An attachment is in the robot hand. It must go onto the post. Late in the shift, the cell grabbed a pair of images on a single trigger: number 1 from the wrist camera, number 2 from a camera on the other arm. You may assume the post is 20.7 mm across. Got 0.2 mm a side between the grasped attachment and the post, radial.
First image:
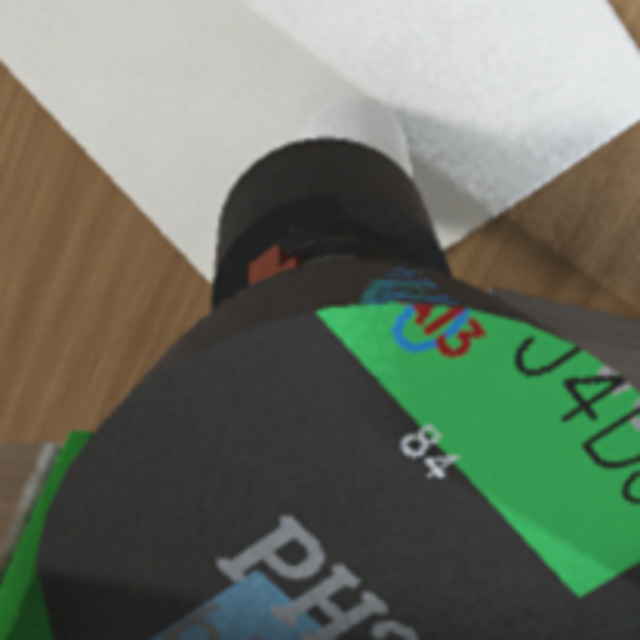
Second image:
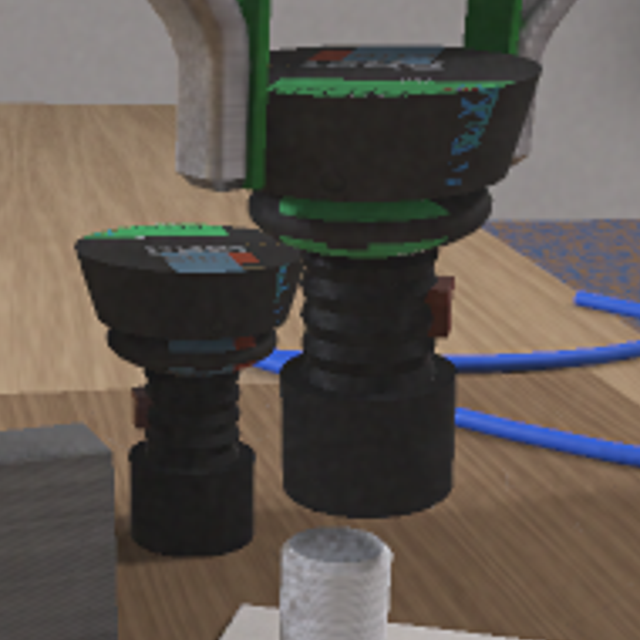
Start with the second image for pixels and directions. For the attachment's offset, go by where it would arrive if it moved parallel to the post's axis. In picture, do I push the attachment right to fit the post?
No
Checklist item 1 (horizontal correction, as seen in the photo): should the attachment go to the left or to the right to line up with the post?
Left
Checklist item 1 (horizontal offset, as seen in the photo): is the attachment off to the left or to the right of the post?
Right
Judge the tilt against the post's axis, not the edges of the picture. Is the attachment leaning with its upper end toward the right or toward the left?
Its upper end is leaning toward the left.
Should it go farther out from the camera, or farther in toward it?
Farther in toward the camera, 1.6 mm.
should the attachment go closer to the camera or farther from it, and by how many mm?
closer to the camera, 1.6 mm
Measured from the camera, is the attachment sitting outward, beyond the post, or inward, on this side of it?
Outward
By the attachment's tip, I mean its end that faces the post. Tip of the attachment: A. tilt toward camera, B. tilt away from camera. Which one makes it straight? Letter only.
A
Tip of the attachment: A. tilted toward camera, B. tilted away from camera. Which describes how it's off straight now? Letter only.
B
